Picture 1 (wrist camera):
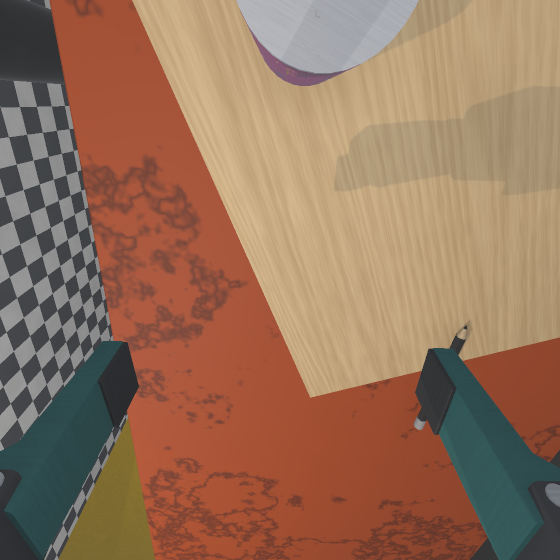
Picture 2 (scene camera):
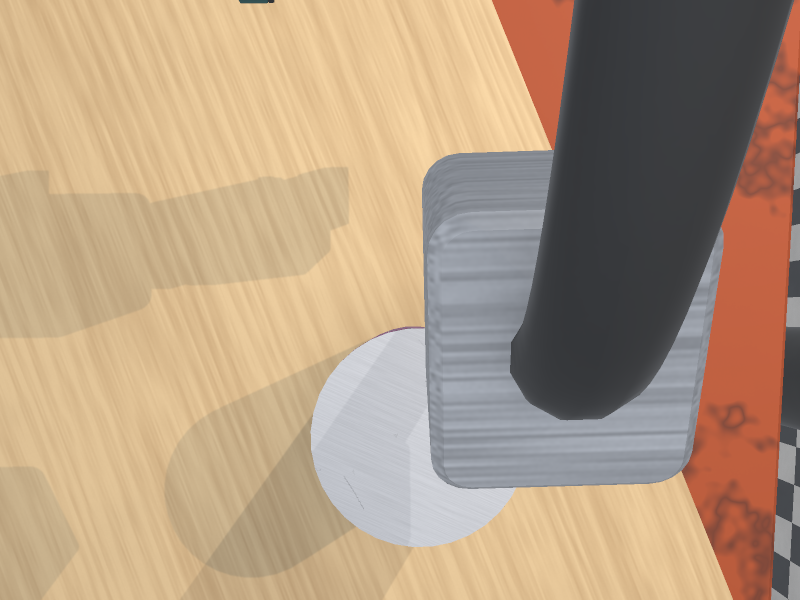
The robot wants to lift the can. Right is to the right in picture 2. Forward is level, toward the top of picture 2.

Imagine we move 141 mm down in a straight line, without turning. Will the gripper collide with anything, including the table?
Yes.
